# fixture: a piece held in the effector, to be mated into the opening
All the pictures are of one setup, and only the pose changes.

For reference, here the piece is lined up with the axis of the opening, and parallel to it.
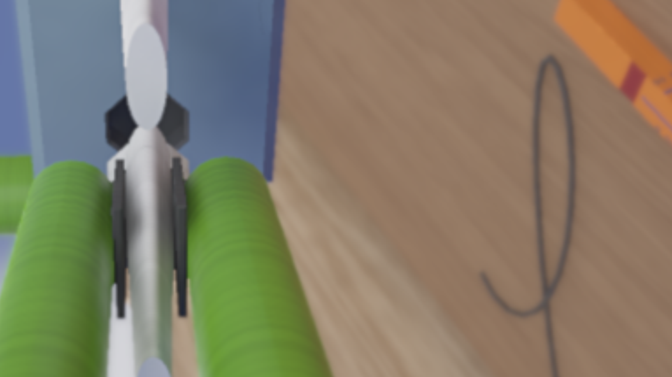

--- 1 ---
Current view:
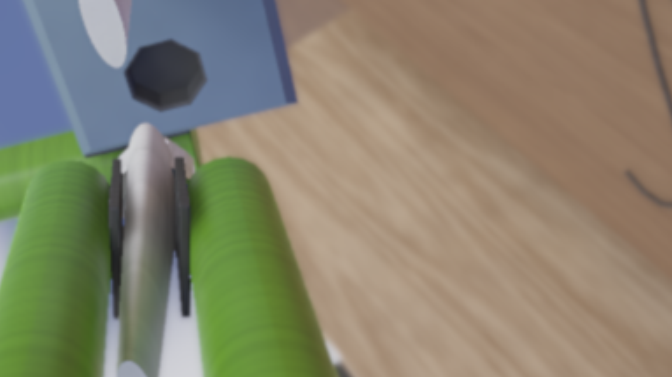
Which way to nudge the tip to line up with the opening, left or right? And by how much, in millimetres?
2 mm right
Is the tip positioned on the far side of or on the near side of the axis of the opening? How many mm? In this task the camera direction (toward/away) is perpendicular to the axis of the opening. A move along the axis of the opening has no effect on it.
0 mm

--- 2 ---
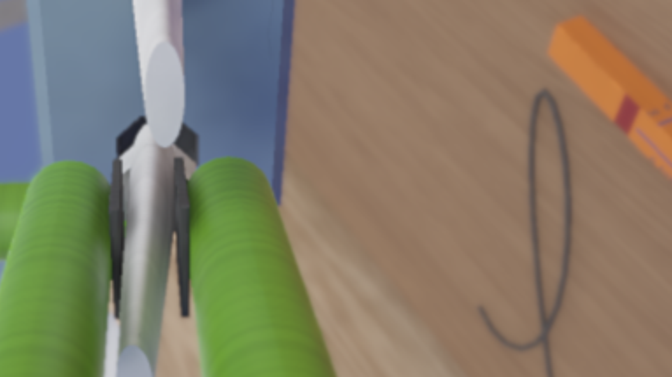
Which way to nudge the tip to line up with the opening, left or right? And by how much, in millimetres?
0 mm
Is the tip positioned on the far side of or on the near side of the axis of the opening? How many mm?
4 mm to the near side

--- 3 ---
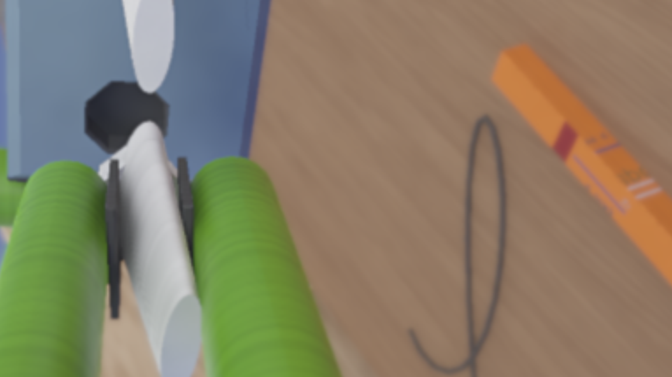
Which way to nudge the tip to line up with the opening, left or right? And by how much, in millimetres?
1 mm left
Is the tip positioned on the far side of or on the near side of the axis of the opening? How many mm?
4 mm to the far side

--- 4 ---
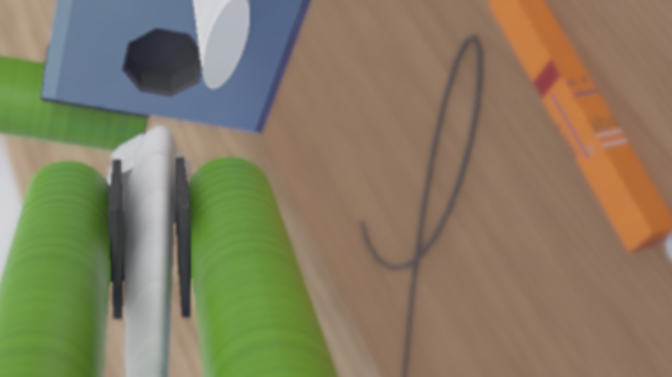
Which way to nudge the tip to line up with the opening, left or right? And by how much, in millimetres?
2 mm right
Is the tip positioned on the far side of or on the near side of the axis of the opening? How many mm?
0 mm

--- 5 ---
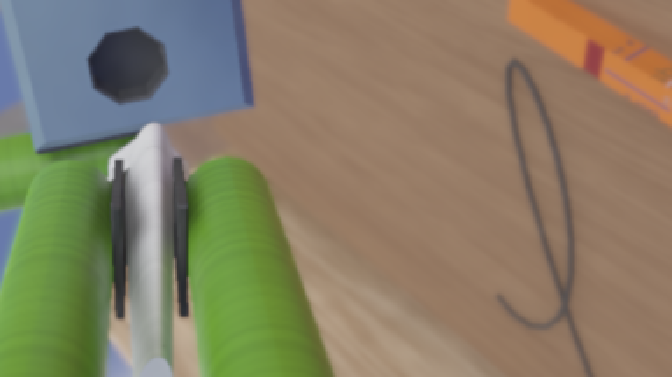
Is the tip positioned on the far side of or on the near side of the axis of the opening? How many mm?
6 mm to the far side

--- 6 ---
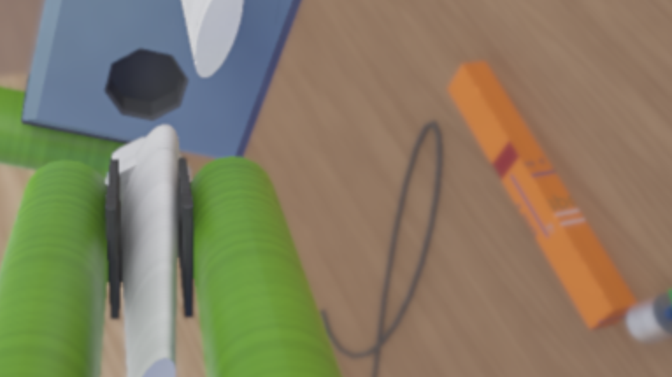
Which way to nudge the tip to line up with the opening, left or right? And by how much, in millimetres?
0 mm
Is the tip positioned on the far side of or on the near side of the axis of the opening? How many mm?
0 mm
